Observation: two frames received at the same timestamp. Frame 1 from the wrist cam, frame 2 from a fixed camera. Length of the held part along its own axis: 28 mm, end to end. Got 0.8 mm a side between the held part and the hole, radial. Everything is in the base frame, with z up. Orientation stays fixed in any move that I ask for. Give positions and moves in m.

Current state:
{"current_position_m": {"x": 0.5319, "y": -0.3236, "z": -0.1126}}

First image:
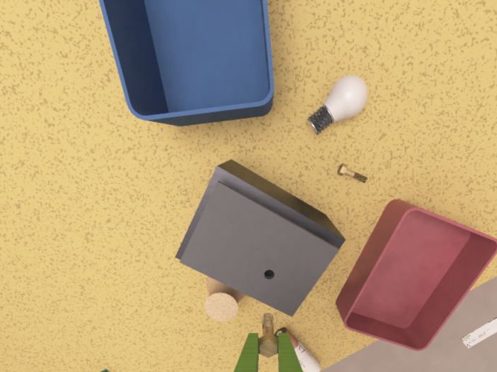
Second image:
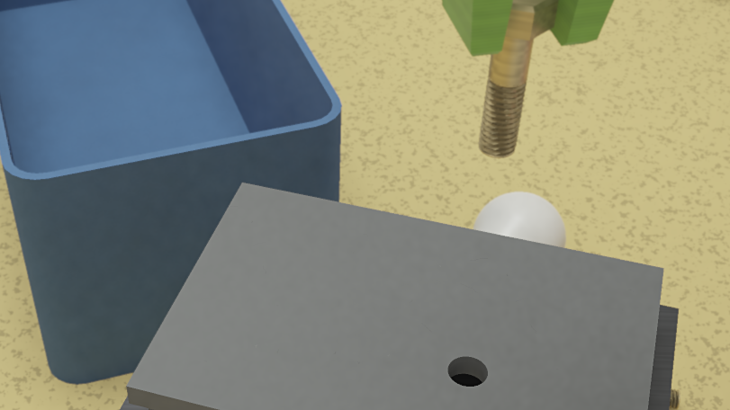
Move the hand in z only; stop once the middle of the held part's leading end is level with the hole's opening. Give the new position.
{"x": 0.5319, "y": -0.3236, "z": -0.1665}
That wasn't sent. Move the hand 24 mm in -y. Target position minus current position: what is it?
{"x": 0.0000, "y": -0.0240, "z": 0.0000}
